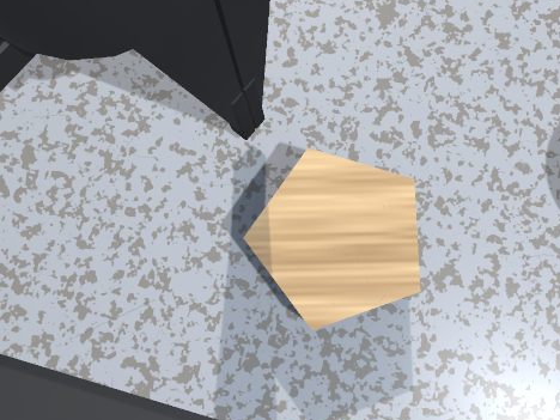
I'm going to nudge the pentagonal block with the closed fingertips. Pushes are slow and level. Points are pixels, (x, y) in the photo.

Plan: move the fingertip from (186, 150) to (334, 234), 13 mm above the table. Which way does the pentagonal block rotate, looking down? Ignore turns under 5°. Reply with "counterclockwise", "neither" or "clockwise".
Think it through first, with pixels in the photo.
In the photo, it goes mostly right.
The center of mass is at (337, 238).
The push's line passes through the center of mass.
Pushing right, through the center of mass, slides it with almost no turn.
Answer: neither
